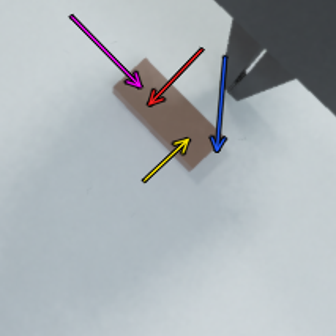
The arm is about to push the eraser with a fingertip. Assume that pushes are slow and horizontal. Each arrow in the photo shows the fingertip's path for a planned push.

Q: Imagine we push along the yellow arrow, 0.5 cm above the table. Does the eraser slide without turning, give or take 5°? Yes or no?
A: No
